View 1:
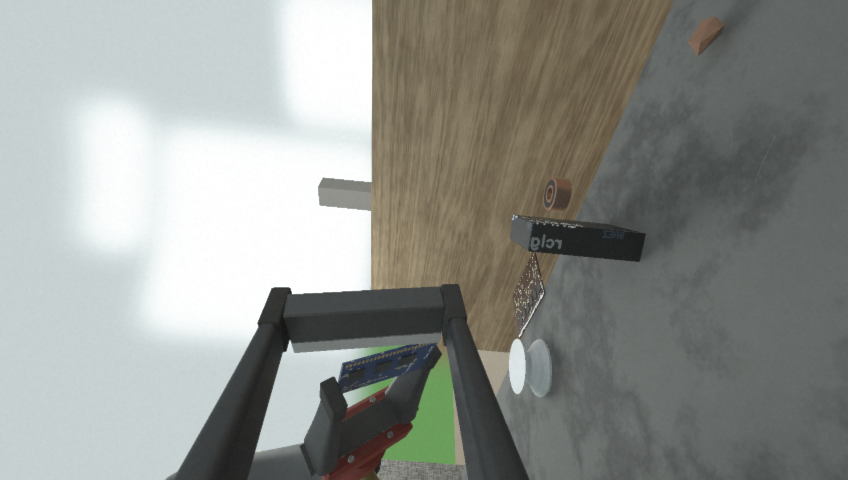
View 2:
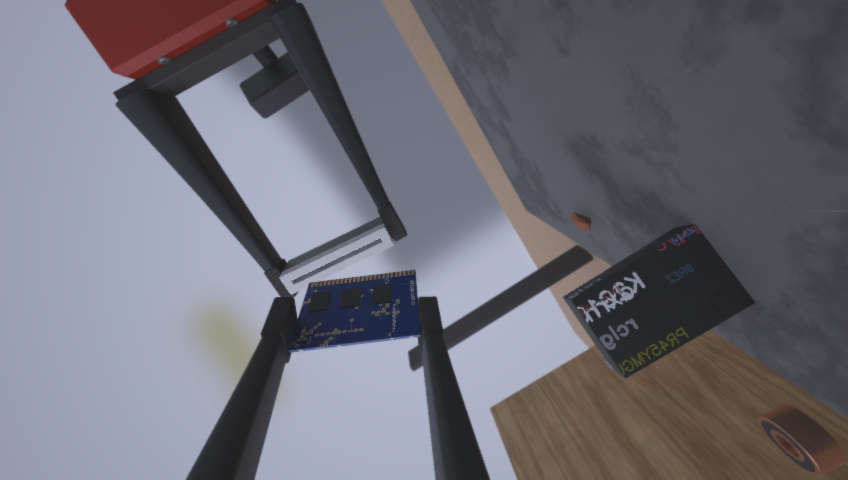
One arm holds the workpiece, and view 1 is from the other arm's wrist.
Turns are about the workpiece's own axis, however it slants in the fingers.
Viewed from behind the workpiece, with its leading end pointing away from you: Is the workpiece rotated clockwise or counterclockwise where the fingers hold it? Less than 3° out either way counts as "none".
counterclockwise
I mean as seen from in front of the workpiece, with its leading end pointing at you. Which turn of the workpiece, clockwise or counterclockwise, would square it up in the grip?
counterclockwise
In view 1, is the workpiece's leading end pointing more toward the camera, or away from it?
toward
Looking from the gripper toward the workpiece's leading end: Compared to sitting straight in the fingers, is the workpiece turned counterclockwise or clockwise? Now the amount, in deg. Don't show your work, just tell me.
counterclockwise, 10°
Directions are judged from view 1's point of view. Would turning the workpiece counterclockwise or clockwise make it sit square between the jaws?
counterclockwise
